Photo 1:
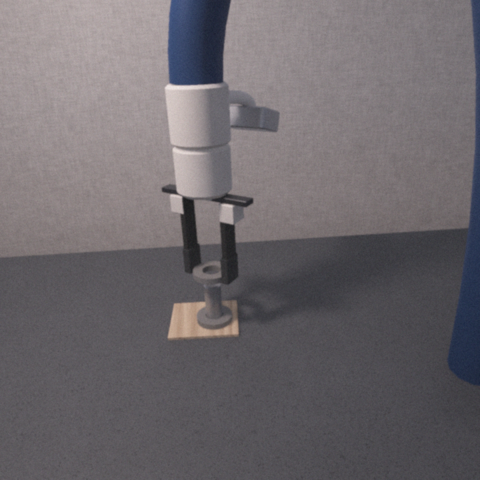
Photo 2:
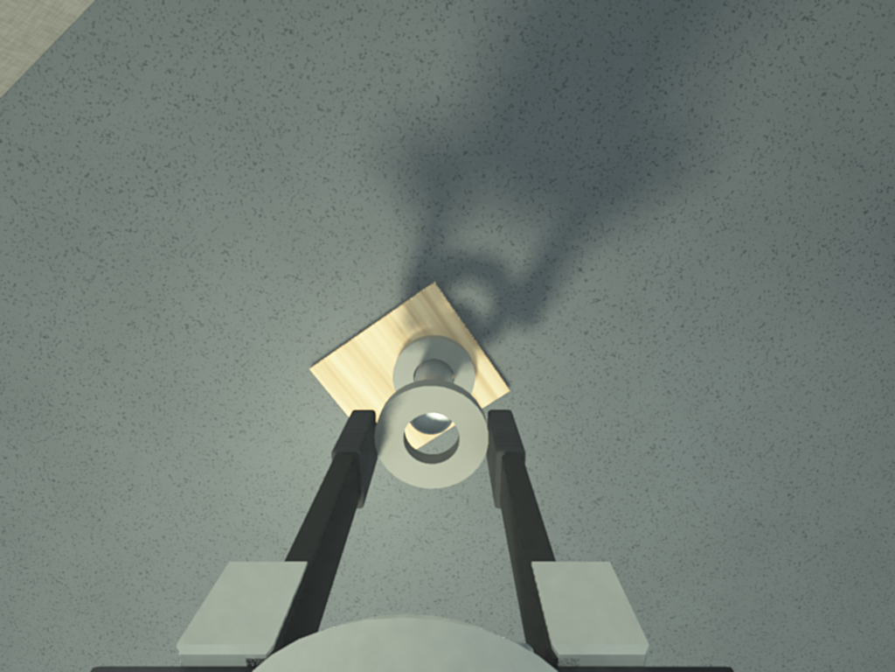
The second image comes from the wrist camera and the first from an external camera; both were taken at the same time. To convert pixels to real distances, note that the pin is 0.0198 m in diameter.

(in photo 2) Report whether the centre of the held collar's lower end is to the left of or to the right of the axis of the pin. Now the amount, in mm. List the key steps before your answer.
Leading end at [432, 430], pin at [430, 415]
Gap along the axis ≈ 11.8 mm
Pushed straight on, it lands at [433, 416]
Its miss has a component of 2.7 px to the right
Scale that way ≈ 2.38 px/mm
Offset = 2.7 / 2.38 = 1.1 mm
Answer: 1.1 mm right
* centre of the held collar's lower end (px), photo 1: [211, 275]
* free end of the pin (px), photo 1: [212, 283]
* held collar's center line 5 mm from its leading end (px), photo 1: [211, 271]
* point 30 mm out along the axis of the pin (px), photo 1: [210, 260]
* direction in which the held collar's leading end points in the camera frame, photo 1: [0.04, 0.91, 0.42]
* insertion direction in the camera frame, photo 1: [0.04, 0.91, 0.42]
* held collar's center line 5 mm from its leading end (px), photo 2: [431, 436]
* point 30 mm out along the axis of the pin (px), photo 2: [427, 454]
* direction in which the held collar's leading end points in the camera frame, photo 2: [0.00, -0.27, 0.96]
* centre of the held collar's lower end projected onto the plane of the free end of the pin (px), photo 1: [212, 283]
